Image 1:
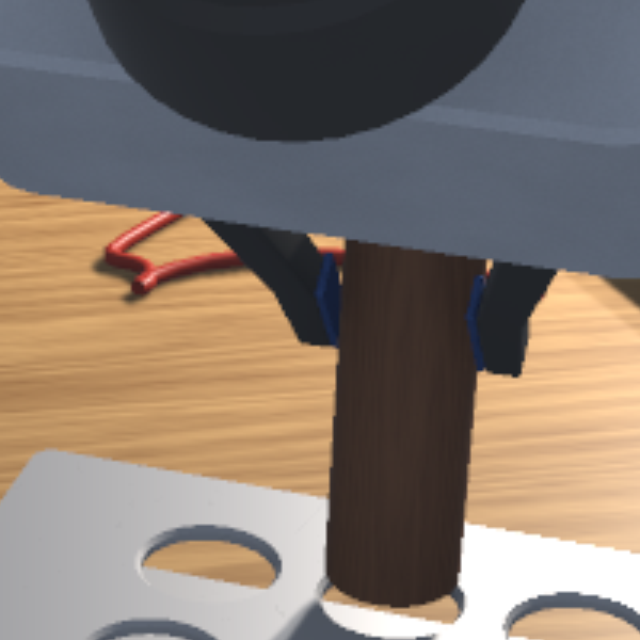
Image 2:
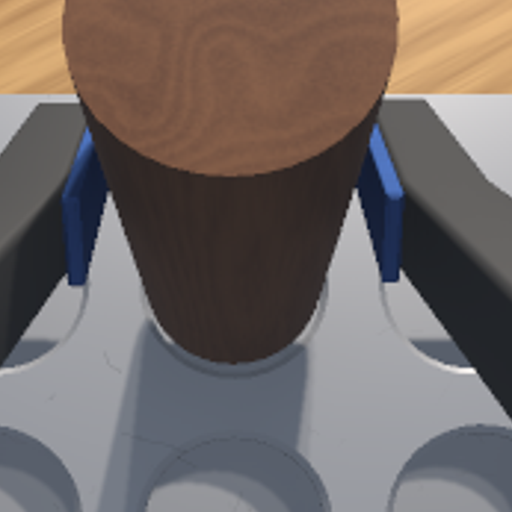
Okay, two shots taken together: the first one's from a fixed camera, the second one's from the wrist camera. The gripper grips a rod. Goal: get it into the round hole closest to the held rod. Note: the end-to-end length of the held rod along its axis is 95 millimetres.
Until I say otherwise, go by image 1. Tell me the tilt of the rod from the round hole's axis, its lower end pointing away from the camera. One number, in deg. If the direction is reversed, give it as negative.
0
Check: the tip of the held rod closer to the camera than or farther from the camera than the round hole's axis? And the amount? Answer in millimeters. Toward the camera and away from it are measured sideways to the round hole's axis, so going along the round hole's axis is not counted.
0.3 mm closer
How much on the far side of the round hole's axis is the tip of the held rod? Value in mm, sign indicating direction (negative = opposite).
-0.3
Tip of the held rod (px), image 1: [391, 571]
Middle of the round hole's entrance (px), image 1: [390, 597]
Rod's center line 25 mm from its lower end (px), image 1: [399, 472]
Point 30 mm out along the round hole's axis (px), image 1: [399, 480]
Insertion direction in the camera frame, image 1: [0.02, 0.87, 0.50]
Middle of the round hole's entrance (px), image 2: [234, 286]
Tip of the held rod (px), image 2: [233, 278]
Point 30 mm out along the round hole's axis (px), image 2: [233, 239]
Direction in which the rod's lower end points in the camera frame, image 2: [0.00, 0.39, 0.92]
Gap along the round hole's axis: 7.1 mm
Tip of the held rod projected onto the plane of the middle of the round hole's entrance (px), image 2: [233, 288]
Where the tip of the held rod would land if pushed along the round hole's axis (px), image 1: [389, 598]
